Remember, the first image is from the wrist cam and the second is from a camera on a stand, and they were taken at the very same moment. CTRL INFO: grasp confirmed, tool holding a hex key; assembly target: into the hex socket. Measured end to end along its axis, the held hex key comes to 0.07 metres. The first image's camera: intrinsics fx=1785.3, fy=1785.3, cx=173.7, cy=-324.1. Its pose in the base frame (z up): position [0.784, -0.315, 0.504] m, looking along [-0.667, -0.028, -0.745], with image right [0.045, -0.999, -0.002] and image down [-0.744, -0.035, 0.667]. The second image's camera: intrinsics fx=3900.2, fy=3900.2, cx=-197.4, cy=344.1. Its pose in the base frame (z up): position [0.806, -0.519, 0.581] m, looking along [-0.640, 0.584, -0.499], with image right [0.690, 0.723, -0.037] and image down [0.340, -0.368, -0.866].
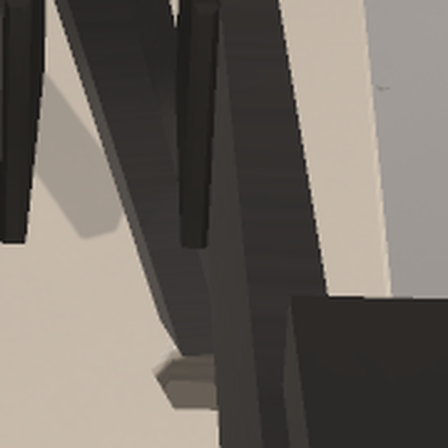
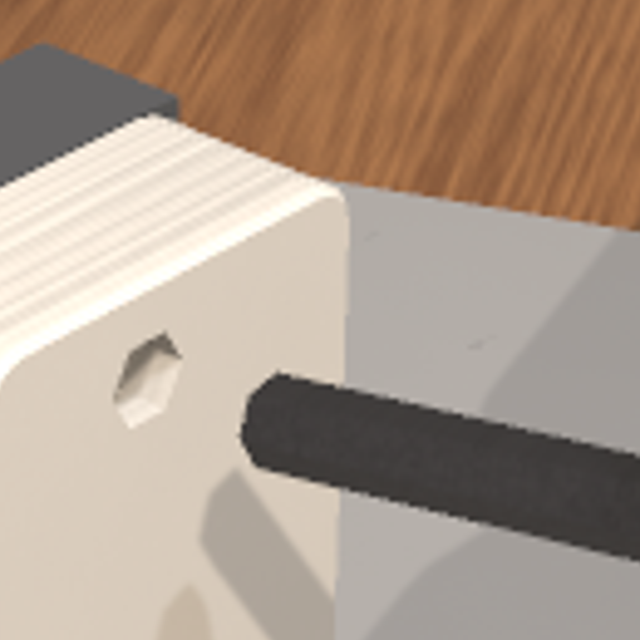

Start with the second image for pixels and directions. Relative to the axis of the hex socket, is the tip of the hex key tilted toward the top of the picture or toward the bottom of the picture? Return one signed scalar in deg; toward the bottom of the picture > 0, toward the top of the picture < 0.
10.1
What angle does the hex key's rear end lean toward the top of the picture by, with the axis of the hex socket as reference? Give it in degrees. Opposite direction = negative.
10.1
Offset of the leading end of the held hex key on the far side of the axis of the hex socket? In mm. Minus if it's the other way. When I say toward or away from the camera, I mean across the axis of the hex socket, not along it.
-0.8
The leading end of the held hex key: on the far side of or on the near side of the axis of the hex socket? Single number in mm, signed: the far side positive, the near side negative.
-0.8
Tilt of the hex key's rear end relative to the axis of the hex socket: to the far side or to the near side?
far side
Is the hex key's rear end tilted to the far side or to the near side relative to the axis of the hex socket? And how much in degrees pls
5.1° to the far side
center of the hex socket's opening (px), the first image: [196, 371]
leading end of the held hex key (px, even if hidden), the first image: [204, 319]
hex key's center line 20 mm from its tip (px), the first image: [172, 210]
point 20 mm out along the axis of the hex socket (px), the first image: [209, 253]
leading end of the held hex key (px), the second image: [261, 418]
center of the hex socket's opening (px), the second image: [147, 380]
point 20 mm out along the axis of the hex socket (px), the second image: [348, 473]
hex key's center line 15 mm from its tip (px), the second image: [438, 460]
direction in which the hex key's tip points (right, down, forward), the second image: [-0.80, -0.20, 0.56]
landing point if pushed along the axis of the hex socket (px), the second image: [147, 366]
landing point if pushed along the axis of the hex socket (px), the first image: [197, 384]
